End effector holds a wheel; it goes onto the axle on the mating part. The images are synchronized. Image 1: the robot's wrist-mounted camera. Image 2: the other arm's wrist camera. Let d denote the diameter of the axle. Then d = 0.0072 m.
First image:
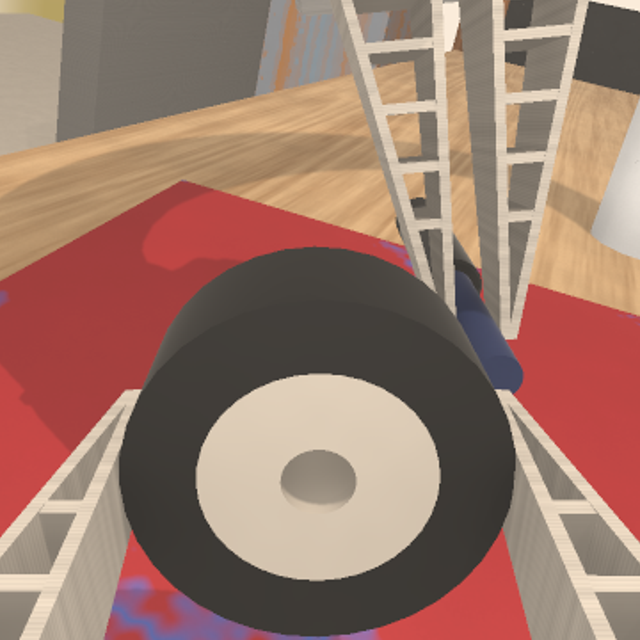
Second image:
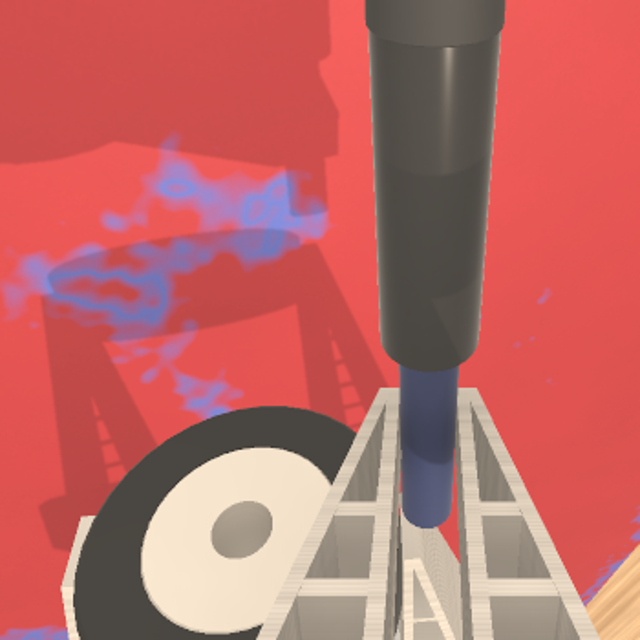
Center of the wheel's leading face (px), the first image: [315, 397]
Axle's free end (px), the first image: [498, 377]
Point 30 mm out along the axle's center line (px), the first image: [577, 532]
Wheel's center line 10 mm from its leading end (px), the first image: [316, 441]
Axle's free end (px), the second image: [426, 504]
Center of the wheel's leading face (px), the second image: [242, 528]
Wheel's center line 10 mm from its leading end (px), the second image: [252, 565]
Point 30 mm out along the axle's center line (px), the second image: [425, 609]
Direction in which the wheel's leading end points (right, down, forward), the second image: [-0.01, -0.83, -0.55]
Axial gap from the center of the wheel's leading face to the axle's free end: 3.9 mm
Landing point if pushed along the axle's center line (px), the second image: [238, 513]
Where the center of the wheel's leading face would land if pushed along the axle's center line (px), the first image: [315, 382]

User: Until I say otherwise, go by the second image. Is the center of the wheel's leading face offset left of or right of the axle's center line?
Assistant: Left

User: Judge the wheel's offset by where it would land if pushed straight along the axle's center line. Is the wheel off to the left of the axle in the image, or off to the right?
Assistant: It's off to the left.

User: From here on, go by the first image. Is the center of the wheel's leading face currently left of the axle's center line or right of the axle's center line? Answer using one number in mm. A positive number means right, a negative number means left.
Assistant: -25.9
